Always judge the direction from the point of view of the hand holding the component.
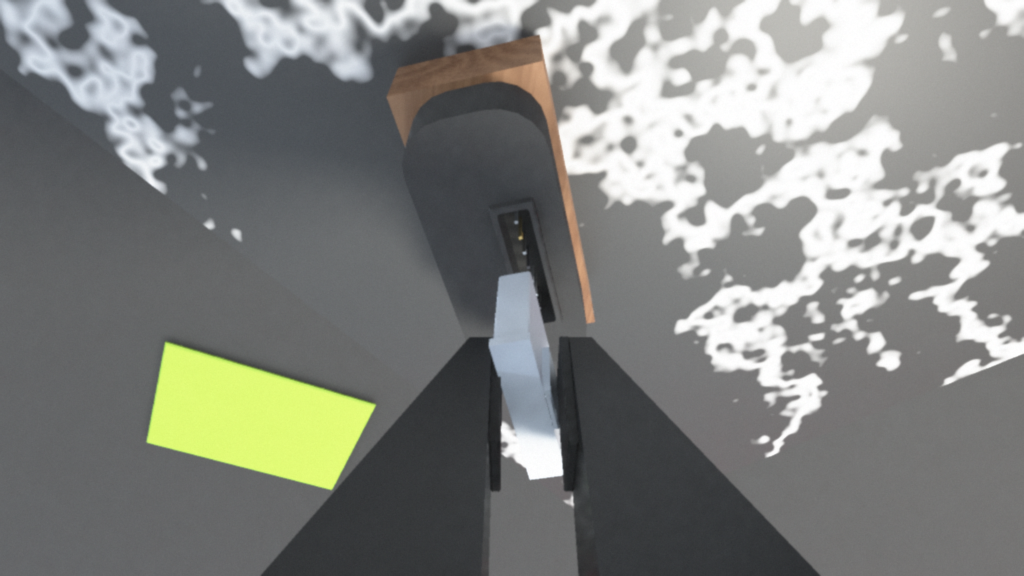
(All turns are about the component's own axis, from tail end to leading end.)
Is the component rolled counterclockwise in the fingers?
yes

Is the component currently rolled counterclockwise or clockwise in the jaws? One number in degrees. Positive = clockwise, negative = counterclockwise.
-13
